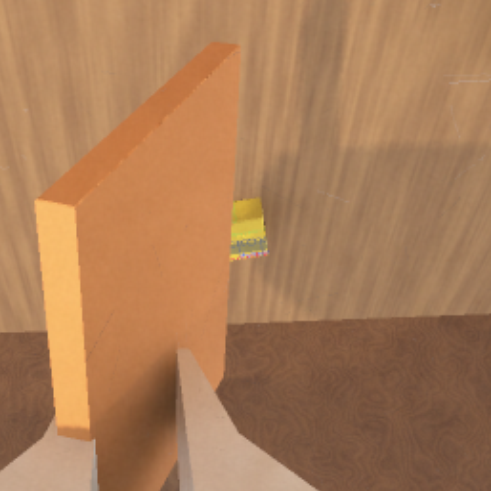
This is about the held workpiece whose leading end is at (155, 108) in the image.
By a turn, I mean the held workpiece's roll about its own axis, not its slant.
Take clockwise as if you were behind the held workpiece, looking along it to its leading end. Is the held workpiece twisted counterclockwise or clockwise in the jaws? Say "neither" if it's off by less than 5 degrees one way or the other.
counterclockwise
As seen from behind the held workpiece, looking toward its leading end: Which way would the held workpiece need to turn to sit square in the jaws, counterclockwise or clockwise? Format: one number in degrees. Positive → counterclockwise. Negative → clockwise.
-24
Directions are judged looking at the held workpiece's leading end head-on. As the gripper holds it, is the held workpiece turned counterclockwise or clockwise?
clockwise
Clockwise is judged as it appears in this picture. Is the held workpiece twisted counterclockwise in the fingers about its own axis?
no
